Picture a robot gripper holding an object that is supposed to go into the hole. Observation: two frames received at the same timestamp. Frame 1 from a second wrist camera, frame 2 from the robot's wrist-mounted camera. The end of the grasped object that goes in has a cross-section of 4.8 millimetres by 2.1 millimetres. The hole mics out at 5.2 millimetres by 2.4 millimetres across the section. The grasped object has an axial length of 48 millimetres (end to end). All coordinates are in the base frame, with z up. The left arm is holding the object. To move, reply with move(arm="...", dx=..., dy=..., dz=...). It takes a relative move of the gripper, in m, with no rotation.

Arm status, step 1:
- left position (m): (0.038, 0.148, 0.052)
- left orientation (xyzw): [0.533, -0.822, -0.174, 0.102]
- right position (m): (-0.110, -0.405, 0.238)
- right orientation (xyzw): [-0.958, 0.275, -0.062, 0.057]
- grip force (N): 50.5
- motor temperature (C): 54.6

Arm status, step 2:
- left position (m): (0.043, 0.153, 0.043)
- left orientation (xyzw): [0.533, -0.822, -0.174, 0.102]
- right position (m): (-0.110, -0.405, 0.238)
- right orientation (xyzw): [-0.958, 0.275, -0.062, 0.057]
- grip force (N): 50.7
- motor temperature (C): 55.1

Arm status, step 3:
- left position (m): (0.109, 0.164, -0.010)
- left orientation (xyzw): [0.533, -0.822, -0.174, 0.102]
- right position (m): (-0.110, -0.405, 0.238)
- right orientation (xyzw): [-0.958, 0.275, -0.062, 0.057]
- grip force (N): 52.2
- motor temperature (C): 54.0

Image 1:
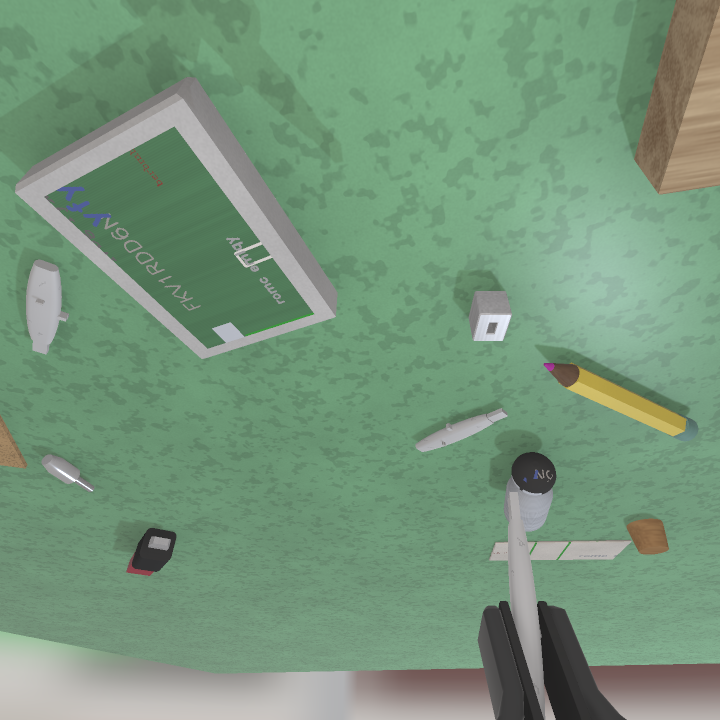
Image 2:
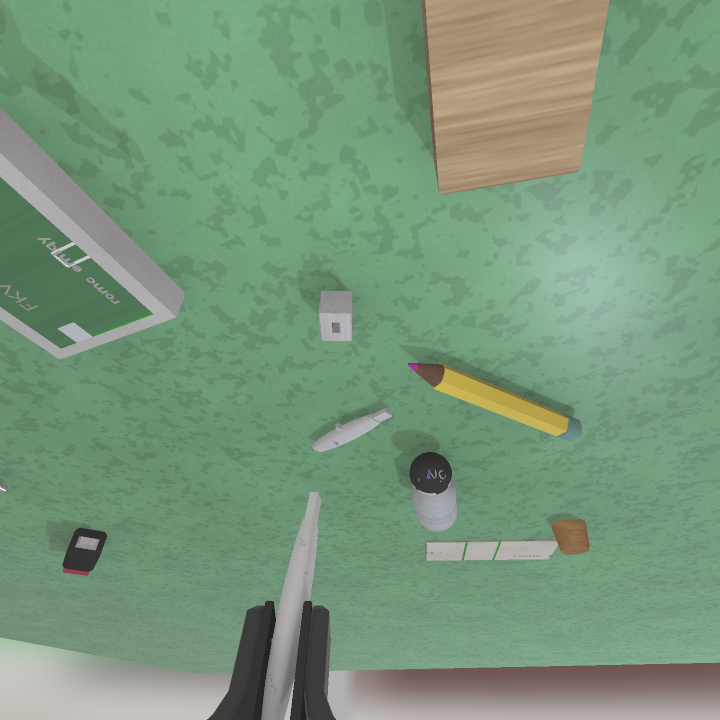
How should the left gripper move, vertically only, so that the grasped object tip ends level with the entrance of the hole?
move(arm="left", dx=0.000, dy=0.000, dz=-0.056)
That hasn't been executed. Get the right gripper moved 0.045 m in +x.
move(arm="right", dx=0.045, dy=0.000, dz=0.000)
